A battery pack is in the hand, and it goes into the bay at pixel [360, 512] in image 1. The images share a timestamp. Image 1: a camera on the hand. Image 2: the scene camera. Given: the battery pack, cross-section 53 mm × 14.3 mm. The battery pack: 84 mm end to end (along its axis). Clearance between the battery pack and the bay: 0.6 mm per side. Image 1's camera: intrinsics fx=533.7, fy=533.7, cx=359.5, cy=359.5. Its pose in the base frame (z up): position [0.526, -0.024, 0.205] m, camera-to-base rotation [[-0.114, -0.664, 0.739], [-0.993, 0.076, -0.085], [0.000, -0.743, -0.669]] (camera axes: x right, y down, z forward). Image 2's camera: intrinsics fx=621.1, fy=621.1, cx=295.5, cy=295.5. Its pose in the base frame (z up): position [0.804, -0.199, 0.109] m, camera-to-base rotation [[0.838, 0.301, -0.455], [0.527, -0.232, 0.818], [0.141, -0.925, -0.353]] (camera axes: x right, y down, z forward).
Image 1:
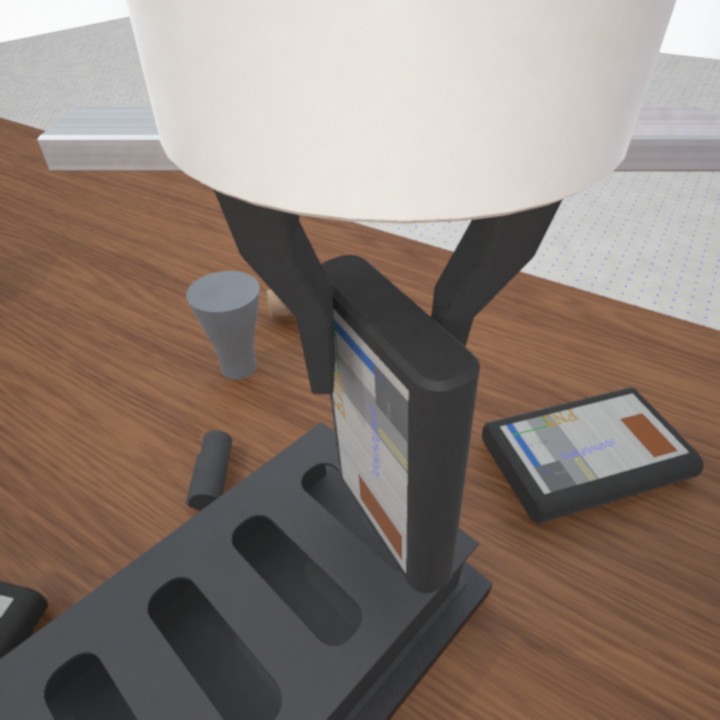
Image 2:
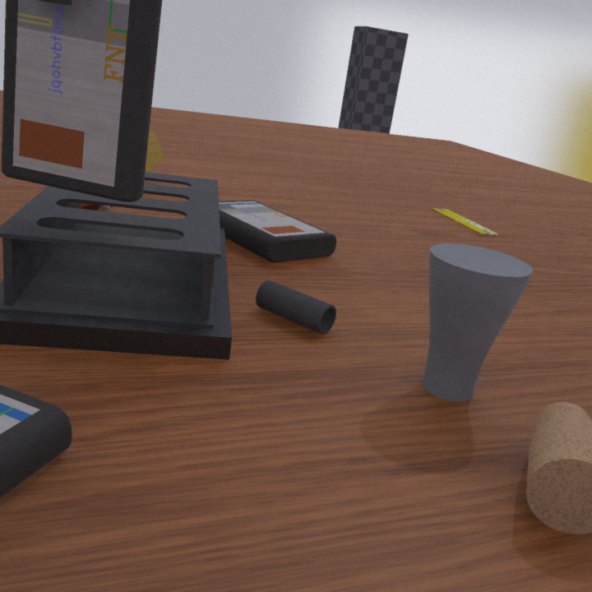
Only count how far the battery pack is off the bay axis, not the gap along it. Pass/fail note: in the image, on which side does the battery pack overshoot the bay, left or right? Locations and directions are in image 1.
Right

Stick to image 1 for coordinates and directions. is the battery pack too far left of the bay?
no

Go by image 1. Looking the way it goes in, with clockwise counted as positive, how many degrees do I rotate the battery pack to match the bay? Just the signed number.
-17

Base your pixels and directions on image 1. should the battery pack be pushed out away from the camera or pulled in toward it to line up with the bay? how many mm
pushed out away from the camera, 10.8 mm

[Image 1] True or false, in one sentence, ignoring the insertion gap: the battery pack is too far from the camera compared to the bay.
False, it is not too far from the camera.

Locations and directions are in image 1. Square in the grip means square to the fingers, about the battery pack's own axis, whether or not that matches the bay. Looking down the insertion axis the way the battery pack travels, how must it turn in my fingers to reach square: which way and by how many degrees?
Clockwise, 29 degrees

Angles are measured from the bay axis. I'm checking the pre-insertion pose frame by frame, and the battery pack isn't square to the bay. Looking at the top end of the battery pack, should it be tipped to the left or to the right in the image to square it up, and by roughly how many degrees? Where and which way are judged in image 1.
To the right, about 3°

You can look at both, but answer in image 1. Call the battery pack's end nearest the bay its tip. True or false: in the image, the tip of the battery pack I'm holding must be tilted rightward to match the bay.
False

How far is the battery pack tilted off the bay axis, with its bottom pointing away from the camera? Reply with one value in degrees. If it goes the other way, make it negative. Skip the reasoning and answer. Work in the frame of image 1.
0

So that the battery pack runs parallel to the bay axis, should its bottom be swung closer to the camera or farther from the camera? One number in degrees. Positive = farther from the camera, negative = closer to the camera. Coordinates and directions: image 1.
0
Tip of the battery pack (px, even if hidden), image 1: (391, 520)
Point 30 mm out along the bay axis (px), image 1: (360, 460)
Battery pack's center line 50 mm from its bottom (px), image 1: (389, 414)
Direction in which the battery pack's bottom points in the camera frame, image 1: [0.05, 0.75, 0.66]
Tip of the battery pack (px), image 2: (72, 187)
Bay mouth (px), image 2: (112, 228)
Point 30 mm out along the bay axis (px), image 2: (115, 149)
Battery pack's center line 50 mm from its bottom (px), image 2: (81, 44)
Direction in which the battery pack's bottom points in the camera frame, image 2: [-0.18, 0.93, 0.32]
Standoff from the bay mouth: 13.9 mm
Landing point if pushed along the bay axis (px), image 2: (71, 223)
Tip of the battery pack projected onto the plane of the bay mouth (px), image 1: (390, 542)
